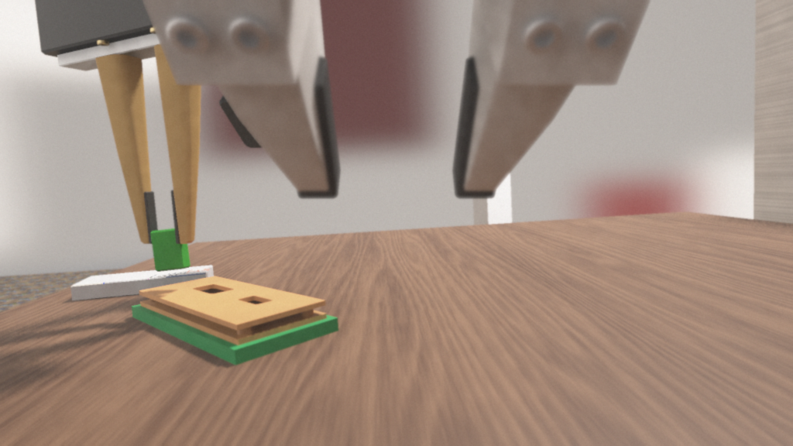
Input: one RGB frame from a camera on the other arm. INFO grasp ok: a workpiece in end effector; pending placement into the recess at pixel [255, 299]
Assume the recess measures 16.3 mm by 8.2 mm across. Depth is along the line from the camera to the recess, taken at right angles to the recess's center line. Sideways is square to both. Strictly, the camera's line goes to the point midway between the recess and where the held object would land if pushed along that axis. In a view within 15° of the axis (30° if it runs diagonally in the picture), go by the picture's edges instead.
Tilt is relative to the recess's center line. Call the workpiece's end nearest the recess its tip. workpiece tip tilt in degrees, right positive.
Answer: 1.8
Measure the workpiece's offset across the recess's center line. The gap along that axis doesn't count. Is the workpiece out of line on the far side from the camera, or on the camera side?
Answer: On the far side from the camera, 48.3 mm.
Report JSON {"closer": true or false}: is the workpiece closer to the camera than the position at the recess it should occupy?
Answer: {"closer": false}
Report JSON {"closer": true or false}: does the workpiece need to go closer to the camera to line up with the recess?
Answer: {"closer": true}
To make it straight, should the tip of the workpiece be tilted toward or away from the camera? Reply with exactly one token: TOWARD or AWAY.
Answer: AWAY
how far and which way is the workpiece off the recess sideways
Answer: 33.6 mm left
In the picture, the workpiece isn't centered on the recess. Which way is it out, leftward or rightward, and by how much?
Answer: Leftward, 33.6 mm
